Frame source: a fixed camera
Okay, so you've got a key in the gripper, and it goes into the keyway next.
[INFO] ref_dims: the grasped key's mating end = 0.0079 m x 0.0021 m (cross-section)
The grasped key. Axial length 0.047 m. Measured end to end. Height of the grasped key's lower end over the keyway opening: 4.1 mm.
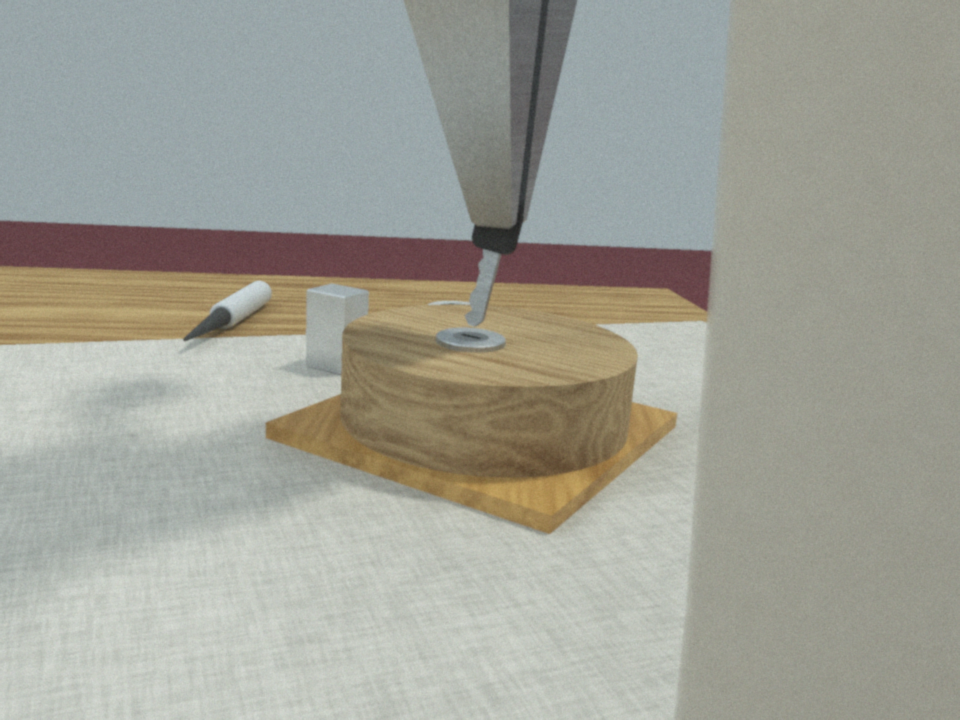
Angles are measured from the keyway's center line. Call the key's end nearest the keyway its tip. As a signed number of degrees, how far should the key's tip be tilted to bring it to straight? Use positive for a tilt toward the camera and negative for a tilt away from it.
-7°
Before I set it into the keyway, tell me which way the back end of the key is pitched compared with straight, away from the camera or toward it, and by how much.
Away from the camera by 7°
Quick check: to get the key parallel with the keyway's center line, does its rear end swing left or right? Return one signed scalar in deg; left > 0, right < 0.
+10
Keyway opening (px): (470, 336)
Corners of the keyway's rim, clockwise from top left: (459, 335), (463, 333), (481, 337), (478, 339)
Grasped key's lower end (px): (472, 325)
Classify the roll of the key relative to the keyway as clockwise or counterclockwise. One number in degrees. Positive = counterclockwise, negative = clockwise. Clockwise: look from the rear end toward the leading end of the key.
0
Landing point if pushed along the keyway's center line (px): (471, 335)
